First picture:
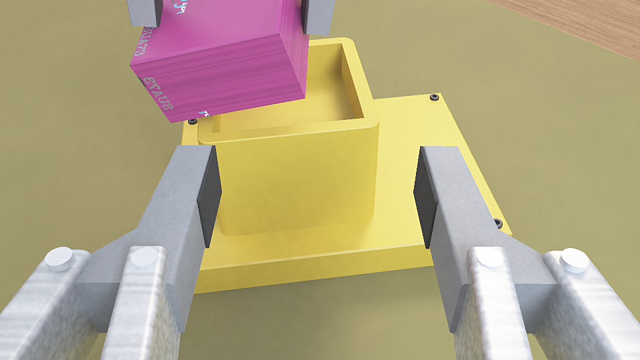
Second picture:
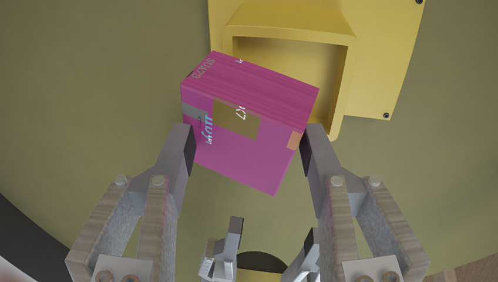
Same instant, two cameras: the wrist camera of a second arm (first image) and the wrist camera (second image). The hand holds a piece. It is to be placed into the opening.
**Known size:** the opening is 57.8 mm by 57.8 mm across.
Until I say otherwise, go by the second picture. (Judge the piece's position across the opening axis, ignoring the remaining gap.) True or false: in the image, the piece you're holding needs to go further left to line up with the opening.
False
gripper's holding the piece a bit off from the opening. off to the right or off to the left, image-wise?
to the left
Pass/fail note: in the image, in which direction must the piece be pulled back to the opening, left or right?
Right
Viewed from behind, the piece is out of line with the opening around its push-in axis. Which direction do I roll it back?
Counterclockwise
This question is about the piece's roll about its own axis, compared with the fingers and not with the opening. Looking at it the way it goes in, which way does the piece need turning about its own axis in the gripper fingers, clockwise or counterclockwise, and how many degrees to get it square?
8° counterclockwise
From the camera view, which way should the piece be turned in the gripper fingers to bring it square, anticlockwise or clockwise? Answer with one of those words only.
anticlockwise
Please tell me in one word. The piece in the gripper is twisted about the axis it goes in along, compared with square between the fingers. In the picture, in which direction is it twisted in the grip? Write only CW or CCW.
CW
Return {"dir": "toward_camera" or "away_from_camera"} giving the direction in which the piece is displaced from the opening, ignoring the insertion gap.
{"dir": "away_from_camera"}
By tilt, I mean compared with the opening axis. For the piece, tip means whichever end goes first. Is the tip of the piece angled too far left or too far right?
Too far right
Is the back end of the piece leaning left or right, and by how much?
Left, 14°
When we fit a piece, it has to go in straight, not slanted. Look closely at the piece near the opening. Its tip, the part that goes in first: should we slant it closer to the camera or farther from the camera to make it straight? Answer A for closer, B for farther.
B
